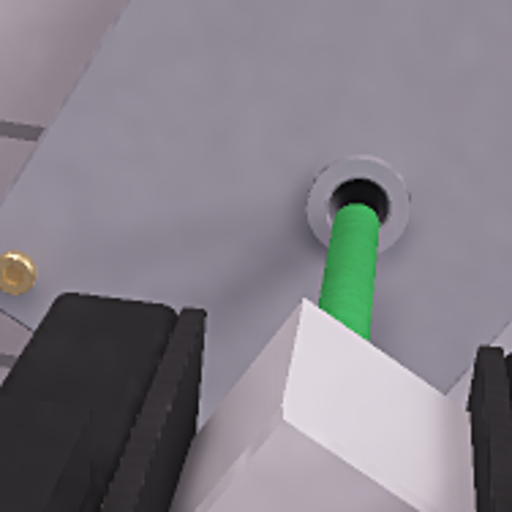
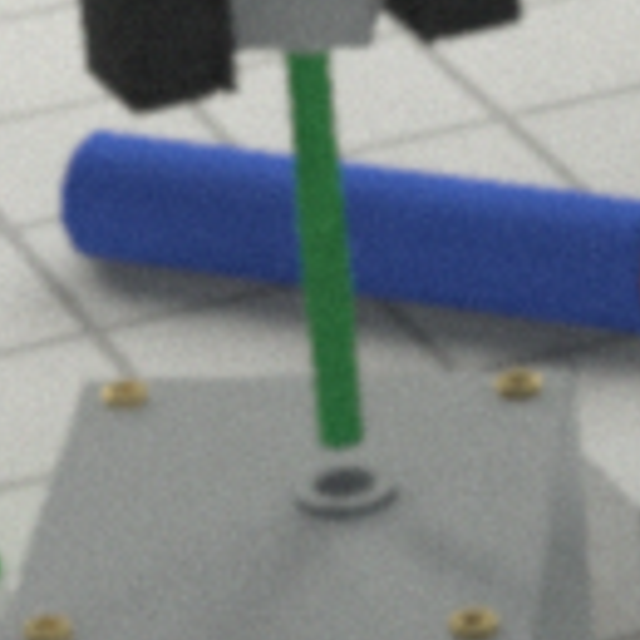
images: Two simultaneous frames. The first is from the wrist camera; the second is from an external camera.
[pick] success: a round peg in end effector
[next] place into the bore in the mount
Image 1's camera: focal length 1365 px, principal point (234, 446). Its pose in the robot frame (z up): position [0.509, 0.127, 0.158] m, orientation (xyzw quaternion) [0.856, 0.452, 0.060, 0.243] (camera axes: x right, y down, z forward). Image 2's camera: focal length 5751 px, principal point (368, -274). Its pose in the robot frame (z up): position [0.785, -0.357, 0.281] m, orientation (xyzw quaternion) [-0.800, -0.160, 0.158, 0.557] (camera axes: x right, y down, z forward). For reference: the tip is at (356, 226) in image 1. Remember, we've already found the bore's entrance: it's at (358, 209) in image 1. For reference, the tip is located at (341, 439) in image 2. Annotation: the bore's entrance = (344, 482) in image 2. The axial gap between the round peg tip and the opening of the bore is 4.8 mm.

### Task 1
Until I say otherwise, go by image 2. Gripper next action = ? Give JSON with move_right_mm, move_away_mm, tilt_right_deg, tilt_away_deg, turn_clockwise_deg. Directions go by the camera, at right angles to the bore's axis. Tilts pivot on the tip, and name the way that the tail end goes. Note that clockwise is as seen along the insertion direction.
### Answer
{"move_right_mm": -0.1, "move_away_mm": 0.2, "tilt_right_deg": 0, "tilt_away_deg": 0, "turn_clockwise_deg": 0}
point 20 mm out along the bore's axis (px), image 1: (349, 279)
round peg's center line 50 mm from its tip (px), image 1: (323, 469)
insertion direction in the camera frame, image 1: [0.12, -0.47, 0.87]
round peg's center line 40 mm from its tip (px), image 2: (308, 65)
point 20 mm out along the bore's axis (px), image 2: (328, 298)
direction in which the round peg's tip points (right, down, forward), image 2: [0.08, 0.94, 0.33]
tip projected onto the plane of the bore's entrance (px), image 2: (345, 483)
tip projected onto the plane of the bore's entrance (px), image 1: (357, 211)
